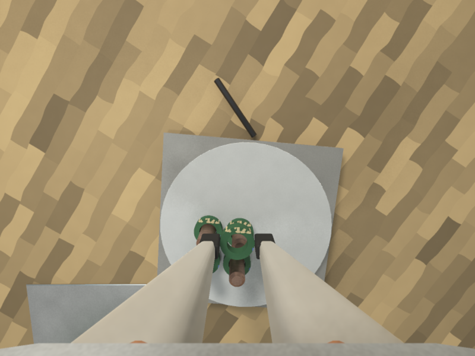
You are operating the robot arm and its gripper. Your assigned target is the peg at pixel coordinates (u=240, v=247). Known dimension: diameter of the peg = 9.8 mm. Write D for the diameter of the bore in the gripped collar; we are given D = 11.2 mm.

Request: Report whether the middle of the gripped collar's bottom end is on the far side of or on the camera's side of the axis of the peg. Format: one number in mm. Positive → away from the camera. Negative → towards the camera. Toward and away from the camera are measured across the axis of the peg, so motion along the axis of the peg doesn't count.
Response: -7.5

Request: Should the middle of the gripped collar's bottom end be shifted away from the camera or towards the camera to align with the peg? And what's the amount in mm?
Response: 7.5 mm away

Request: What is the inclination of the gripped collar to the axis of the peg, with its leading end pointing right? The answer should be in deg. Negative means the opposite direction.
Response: -1

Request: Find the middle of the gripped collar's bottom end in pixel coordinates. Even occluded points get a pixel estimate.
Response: [237, 238]

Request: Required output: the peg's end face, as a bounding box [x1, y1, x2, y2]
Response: [234, 242, 245, 252]

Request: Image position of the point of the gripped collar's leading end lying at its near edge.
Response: [236, 222]

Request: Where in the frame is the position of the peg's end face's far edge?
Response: [240, 252]

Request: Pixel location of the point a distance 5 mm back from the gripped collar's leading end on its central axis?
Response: [237, 242]

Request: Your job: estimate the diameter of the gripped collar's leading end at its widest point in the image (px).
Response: 33

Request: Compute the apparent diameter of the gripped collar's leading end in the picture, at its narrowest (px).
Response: 31

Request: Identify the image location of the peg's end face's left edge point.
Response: [234, 247]

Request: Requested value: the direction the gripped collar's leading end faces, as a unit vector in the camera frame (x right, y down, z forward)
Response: [-0.01, -0.19, 0.98]

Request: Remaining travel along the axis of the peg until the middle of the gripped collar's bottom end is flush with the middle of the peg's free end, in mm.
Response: 5.0 mm

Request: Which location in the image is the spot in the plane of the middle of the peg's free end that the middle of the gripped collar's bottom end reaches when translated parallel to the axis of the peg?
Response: [237, 235]
